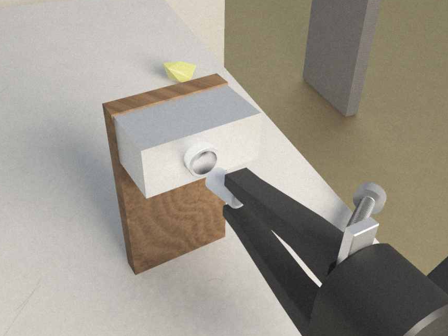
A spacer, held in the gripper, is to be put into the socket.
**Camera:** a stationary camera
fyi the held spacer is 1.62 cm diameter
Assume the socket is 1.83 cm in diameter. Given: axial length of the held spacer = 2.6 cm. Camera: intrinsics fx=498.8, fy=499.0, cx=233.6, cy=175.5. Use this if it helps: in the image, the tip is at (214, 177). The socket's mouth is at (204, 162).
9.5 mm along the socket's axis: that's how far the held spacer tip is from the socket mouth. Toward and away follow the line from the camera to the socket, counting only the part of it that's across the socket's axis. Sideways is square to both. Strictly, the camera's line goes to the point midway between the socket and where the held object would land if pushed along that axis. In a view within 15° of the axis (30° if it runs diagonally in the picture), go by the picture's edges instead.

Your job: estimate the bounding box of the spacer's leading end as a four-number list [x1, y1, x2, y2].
[205, 167, 224, 188]
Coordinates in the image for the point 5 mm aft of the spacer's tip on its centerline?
(219, 181)
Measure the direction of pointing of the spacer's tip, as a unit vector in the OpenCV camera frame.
[-0.65, -0.48, 0.59]
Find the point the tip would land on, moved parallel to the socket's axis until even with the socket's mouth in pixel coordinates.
(207, 170)
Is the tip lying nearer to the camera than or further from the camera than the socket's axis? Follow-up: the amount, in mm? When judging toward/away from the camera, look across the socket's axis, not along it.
Further, 6.9 mm
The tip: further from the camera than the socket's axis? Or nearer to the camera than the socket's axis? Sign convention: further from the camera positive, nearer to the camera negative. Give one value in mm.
6.9
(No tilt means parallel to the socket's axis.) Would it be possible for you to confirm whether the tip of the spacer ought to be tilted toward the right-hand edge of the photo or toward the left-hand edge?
It ought to be tilted toward the right-hand edge.
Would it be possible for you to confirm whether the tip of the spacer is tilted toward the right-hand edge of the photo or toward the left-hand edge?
It is tilted toward the left-hand edge.
